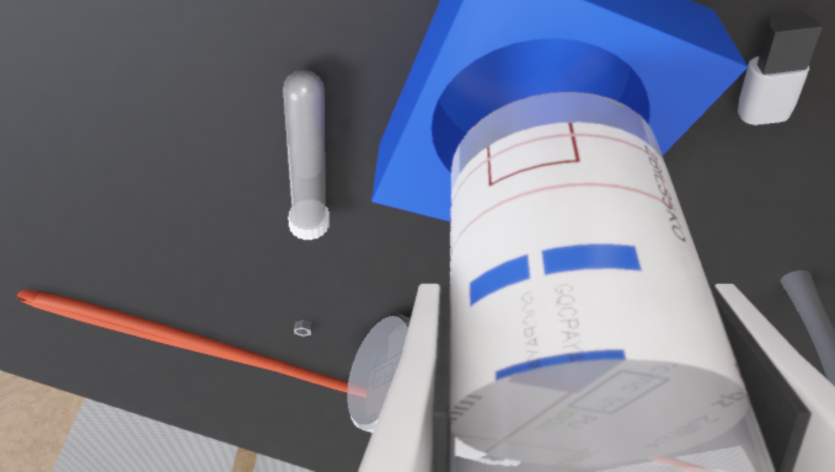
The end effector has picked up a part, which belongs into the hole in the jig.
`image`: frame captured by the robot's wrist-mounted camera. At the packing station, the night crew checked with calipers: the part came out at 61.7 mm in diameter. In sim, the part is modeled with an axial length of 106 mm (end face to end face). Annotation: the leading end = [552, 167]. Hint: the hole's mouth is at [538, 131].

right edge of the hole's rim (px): [649, 113]
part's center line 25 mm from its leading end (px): [563, 233]
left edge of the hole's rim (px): [434, 148]
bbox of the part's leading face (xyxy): [458, 93, 649, 225]
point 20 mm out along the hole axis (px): [545, 178]
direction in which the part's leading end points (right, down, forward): [0.00, -0.73, 0.68]
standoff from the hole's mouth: 11.1 mm
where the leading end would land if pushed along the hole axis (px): [548, 142]
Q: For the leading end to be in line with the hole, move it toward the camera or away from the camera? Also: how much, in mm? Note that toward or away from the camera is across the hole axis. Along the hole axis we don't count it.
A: 5.5 mm toward
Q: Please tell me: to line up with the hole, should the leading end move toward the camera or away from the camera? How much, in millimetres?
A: 5.5 mm toward
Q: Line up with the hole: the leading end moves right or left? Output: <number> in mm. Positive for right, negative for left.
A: -2.4
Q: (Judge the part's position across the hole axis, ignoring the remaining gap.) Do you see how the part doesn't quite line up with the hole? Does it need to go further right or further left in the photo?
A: It needs to go further left.
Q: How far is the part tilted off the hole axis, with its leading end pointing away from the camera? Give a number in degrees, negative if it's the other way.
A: 0
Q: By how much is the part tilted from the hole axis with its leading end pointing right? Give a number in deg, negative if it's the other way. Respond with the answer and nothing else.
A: 0
